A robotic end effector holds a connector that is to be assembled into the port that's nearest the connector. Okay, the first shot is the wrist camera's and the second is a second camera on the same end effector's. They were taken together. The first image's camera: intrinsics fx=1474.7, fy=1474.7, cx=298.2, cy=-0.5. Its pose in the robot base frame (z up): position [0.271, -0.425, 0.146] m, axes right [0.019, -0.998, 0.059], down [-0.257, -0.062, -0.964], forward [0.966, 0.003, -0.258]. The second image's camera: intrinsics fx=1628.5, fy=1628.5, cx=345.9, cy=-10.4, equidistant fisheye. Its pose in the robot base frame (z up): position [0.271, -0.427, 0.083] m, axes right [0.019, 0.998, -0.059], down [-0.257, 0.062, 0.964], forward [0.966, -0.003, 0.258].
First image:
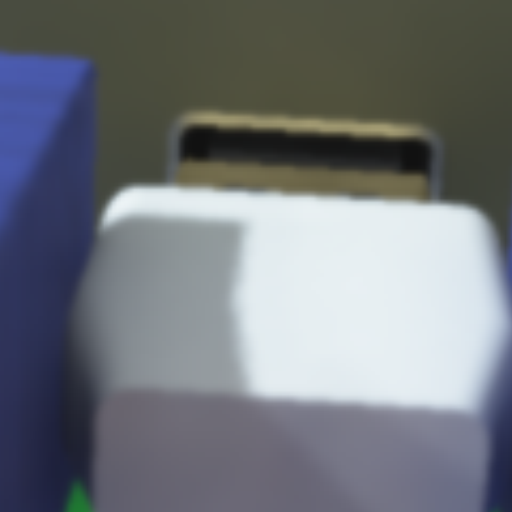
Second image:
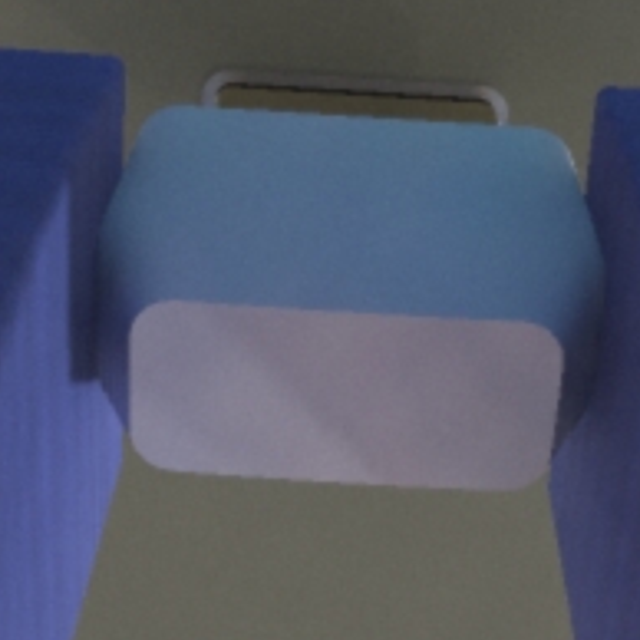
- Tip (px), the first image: (301, 206)
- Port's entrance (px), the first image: (304, 172)
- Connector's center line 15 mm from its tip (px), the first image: (296, 326)
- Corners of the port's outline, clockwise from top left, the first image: (180, 122), (433, 138), (426, 222), (177, 206)
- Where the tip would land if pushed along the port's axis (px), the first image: (302, 187)
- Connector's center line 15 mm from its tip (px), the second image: (349, 255)
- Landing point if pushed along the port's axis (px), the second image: (355, 120)

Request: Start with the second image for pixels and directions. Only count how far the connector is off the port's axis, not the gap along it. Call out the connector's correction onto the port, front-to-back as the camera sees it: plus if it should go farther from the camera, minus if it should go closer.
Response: +1.0 mm
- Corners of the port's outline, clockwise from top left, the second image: (215, 80), (496, 98), (487, 191), (212, 174)
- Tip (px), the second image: (354, 138)
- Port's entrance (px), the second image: (353, 137)
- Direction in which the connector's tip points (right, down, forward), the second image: [0.02, -0.26, 0.97]

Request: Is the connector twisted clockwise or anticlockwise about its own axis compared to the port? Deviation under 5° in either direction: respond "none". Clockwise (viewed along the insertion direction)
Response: none
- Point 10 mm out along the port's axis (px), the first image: (301, 241)
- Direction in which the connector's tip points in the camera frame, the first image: [0.02, -0.26, 0.97]
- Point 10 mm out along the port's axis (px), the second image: (349, 207)
